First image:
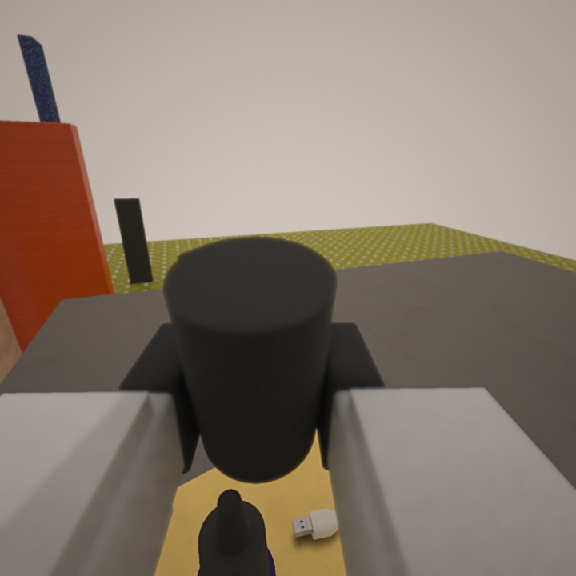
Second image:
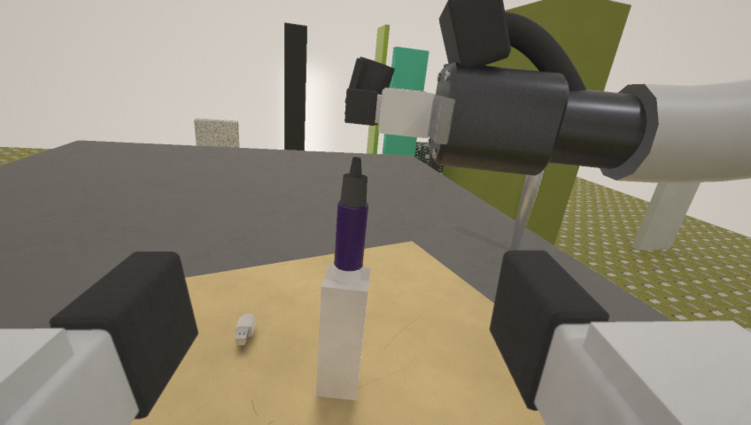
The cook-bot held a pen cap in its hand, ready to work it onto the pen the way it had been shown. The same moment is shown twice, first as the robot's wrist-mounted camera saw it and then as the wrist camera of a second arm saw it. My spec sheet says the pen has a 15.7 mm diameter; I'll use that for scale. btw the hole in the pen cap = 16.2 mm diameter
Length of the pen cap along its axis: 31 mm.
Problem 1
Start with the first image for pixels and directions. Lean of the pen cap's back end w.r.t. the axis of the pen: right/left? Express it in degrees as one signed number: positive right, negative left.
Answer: -2

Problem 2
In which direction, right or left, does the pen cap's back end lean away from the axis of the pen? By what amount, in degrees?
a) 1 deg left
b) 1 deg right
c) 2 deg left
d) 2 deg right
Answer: c

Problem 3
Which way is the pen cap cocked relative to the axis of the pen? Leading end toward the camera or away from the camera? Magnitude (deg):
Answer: away, 12 deg

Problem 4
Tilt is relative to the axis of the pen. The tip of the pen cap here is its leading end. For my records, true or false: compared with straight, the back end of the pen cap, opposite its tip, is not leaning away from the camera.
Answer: True
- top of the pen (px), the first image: [229, 500]
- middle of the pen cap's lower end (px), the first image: [259, 422]
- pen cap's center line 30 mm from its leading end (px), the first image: [252, 278]
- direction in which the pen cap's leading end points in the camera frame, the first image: [-0.02, 0.82, 0.58]
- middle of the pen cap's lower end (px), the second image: [360, 119]
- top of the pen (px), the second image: [356, 157]
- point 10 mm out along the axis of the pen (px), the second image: [358, 140]
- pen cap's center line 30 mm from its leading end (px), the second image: [377, 64]
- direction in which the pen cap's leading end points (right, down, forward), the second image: [-0.31, 0.88, 0.35]
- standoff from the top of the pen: 20.6 mm
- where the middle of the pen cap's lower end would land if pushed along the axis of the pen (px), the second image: [358, 155]
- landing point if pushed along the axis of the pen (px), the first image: [261, 499]
